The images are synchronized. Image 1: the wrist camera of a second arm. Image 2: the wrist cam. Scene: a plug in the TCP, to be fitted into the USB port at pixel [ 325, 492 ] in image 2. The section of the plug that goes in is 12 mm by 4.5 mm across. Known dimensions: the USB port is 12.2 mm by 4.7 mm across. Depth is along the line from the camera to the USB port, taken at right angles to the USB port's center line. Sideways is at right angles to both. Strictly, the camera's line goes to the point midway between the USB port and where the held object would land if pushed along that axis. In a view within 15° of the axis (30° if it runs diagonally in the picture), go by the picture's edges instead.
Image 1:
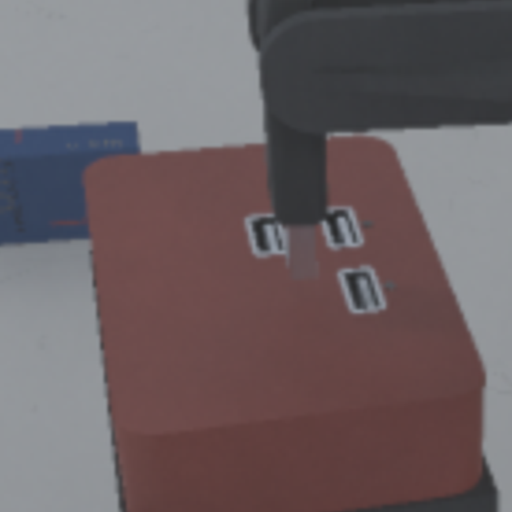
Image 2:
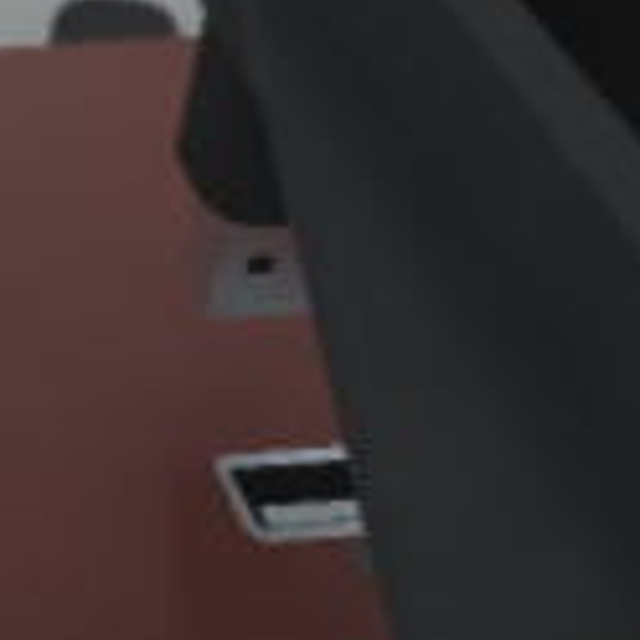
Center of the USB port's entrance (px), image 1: (361, 289)
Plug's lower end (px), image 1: (300, 260)
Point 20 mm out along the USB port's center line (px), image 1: (359, 194)
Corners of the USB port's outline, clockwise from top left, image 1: (342, 272), (368, 270), (381, 307), (355, 310)
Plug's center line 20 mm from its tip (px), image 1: (295, 161)
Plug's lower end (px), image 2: (267, 291)
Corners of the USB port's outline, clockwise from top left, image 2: (227, 468), (388, 456), (425, 516), (259, 529)
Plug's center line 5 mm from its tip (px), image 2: (280, 245)
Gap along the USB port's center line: 7.9 mm
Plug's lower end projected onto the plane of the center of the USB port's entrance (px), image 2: (247, 362)
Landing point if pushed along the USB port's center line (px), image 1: (302, 297)
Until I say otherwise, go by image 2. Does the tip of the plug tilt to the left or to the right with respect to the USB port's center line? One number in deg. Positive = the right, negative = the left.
0
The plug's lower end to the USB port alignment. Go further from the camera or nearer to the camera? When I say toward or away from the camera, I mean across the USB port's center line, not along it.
Nearer
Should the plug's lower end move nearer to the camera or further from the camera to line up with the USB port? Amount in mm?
8.2 mm nearer
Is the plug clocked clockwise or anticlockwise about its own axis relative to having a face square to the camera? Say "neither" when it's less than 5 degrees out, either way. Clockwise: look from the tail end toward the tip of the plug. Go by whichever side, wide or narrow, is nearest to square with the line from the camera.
Anticlockwise
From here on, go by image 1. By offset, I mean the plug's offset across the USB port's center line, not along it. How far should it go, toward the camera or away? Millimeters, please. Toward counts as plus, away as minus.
-1.9 mm
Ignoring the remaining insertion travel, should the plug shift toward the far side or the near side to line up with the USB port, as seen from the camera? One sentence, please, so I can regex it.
It should shift toward the far side.
